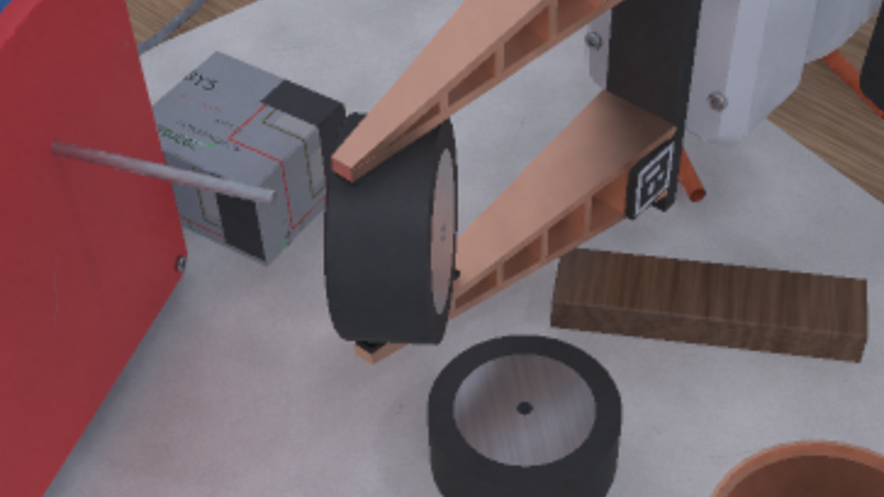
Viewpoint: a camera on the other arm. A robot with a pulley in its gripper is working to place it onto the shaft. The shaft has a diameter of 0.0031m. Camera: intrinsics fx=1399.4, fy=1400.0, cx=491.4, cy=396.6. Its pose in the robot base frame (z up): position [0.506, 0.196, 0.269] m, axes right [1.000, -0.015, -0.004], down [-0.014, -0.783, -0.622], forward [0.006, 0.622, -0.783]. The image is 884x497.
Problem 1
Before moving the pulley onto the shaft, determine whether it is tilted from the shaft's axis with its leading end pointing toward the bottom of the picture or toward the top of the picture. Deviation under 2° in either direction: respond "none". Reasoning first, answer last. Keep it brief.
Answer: Leading end at [347, 227]
20 mm back along its center line: [442, 231]
If it were straight, that would be at [437, 248]
The difference has a component of 17.1 px toward the top of the picture
At about 4.86 px/mm, that's 17.1 / 4.86 = 3.5 mm
Its tail end leans asin(3.5 / 20) = 10° that way, so its leading end points toward the bottom of the picture
Answer: down

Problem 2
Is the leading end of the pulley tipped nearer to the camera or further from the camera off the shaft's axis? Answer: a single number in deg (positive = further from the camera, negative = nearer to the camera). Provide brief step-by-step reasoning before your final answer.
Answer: If it were straight, the pulley would be seen about 71° from end-on
It's seen about 79° from end-on
Its tail end leans 79 - 71 = 8° further from the camera, so its leading end points nearer to the camera
Answer: -8

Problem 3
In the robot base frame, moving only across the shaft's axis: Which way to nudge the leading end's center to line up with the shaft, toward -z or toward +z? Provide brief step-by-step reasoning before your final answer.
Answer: Move toward the bottom of the picture ≈ -2.5 mm, along [-0.24, -0.69, -0.68]
Move further from the camera ≈ -3.1 mm, along [0.22, 0.64, -0.73]
z: -2.5 × -0.68 + -3.1 × -0.73 = 4.0 mm
Answer: +z

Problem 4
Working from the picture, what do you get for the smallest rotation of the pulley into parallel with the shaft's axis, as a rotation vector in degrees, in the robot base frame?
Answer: [1, 2, -12]

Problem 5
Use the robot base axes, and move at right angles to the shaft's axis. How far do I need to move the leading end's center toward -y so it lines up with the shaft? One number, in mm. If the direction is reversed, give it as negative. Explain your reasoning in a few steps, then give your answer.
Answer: Move toward the bottom of the picture ≈ -2.5 mm, along [-0.24, -0.69, -0.68]
Move further from the camera ≈ -3.1 mm, along [0.22, 0.64, -0.73]
y: -2.5 × -0.69 + -3.1 × 0.64 = -0.3 mm
Answer: 0.3

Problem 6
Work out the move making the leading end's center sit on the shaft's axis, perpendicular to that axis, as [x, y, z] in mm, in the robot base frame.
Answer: [-0.1, -0.2, 4.0]

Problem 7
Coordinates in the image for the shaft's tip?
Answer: [274, 197]

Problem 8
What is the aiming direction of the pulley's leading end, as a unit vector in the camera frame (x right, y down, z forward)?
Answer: [-0.99, -0.06, 0.09]

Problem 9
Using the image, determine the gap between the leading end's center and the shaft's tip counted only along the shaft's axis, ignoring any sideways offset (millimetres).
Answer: 15.9 mm

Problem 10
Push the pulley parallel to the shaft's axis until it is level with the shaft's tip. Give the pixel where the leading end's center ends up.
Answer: [277, 211]

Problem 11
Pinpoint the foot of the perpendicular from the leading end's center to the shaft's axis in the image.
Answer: [345, 214]
